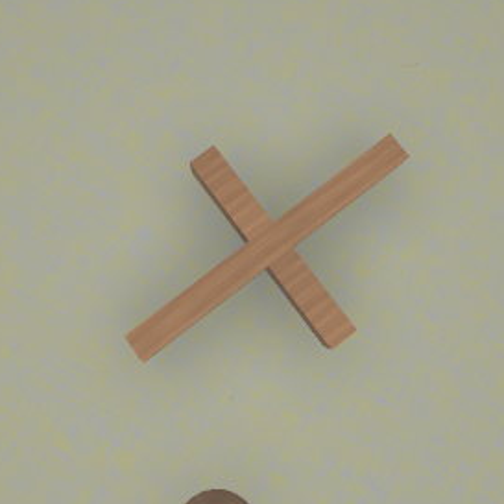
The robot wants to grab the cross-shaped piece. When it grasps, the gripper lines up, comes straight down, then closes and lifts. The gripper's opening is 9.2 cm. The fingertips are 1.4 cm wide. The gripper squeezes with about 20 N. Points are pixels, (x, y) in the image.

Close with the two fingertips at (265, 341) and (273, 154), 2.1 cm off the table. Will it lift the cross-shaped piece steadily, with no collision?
Yes
